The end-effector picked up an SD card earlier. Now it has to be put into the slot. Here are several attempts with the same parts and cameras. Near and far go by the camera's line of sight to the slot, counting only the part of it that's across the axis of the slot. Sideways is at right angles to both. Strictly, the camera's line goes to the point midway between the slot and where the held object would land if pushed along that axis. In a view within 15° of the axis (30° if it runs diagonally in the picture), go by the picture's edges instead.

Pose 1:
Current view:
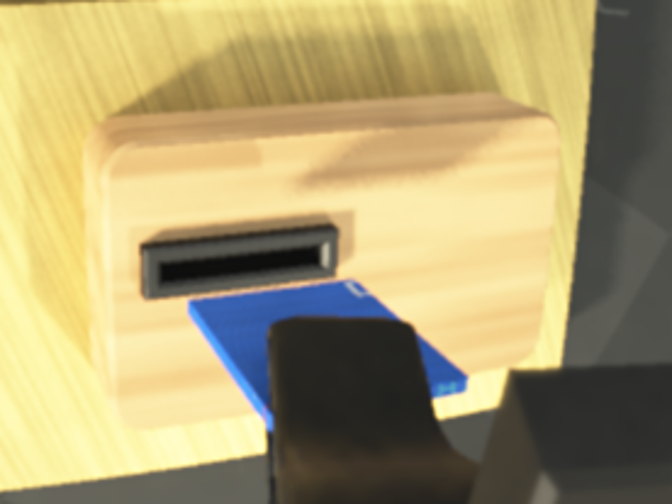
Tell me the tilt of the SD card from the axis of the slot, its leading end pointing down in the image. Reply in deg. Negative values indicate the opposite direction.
0

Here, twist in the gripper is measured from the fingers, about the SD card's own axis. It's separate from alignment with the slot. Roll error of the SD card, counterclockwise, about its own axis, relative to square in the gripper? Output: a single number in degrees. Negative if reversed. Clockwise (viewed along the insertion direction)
-2
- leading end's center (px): [272, 295]
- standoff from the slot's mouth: 11.3 mm

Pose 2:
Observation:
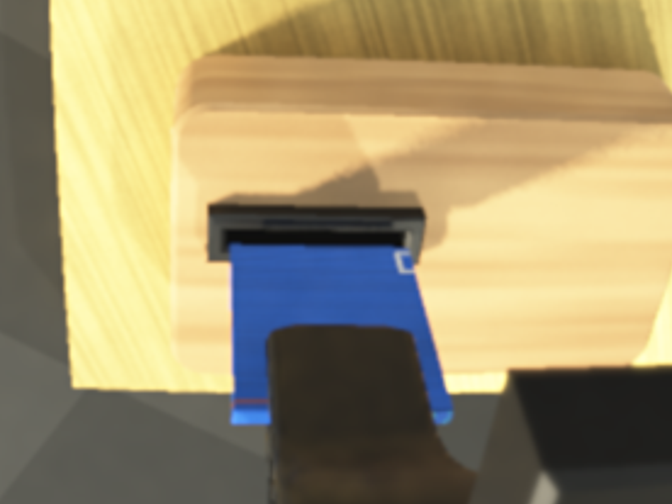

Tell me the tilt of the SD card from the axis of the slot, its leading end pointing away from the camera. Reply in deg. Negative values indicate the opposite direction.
0

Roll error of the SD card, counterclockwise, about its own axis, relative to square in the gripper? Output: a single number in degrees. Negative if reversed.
0
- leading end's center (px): [319, 252]
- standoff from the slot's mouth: 3.0 mm

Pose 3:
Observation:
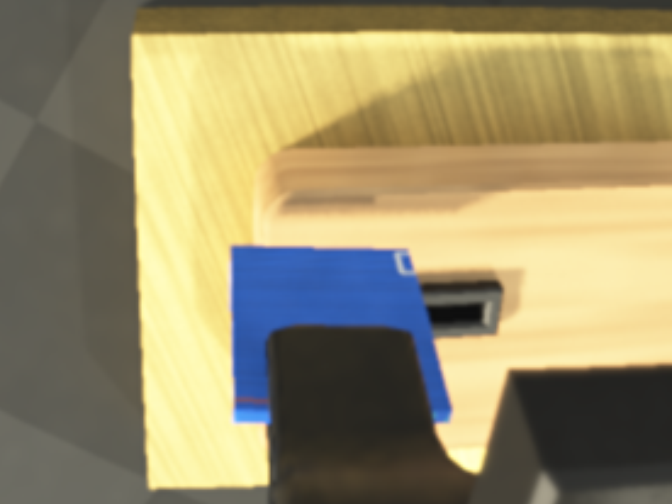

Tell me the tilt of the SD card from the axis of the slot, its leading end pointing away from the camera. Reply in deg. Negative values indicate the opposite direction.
-7

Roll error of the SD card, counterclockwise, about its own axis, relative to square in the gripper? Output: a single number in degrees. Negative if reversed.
0
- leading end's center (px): [319, 252]
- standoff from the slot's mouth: 2.4 mm

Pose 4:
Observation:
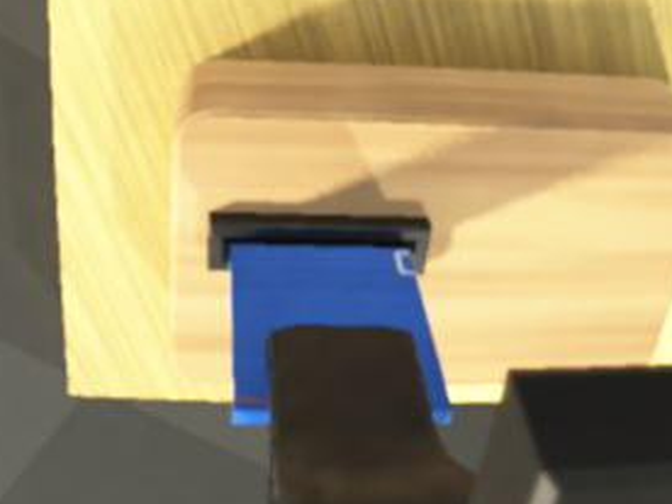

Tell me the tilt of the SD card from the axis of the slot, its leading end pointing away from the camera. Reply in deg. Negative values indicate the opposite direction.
0

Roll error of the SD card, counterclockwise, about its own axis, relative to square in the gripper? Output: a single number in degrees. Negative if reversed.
0
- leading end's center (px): [319, 252]
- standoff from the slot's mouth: 0.1 mm

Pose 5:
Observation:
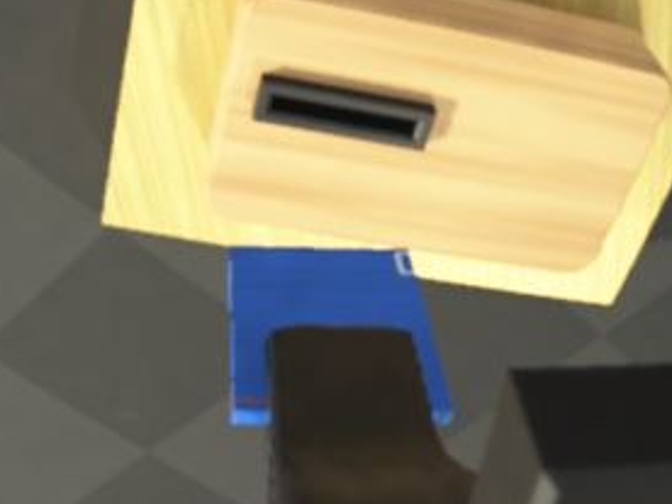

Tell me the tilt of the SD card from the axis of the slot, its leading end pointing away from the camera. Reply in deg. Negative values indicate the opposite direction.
4

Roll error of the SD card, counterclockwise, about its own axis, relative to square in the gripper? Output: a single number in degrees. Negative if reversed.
0
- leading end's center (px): [319, 252]
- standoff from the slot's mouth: 37.1 mm

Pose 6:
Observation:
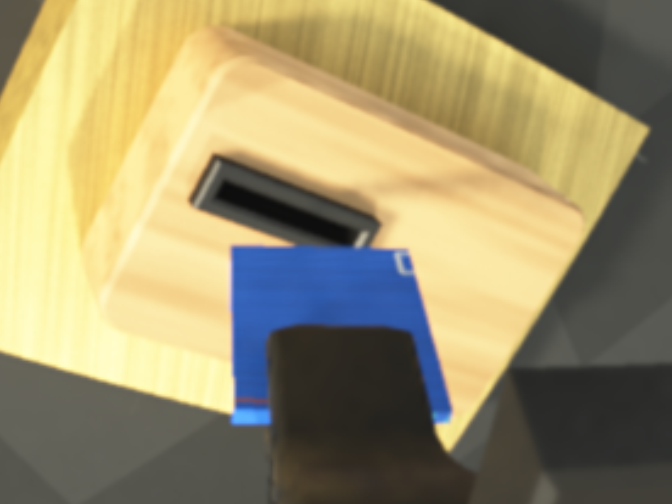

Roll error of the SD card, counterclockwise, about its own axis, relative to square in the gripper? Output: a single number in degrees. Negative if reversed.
0
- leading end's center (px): [319, 252]
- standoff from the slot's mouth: 13.3 mm

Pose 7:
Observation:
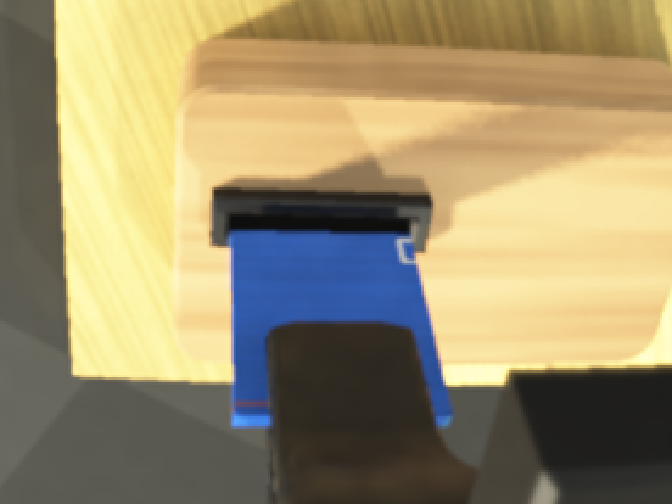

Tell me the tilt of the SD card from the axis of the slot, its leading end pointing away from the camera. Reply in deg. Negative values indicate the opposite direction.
-5

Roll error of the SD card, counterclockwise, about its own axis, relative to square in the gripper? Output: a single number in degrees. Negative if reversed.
0
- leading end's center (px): [320, 238]
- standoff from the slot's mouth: 2.6 mm

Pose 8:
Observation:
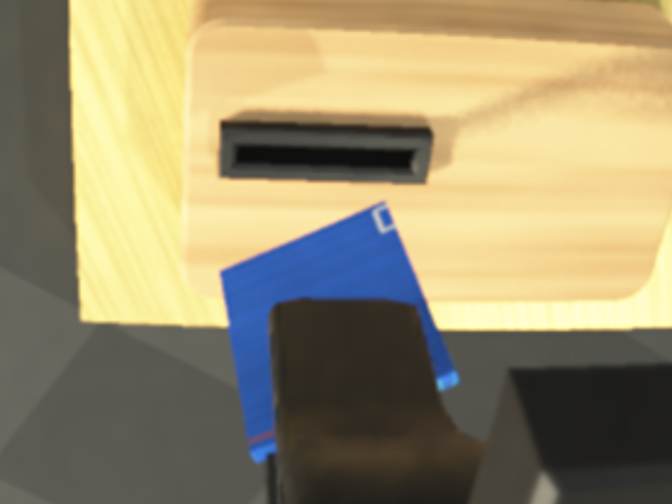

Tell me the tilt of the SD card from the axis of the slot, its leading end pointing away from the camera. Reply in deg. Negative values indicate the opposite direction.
-5

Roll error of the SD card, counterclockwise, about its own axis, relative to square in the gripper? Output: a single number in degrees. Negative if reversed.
27
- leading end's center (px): [303, 240]
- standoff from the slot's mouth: 11.2 mm
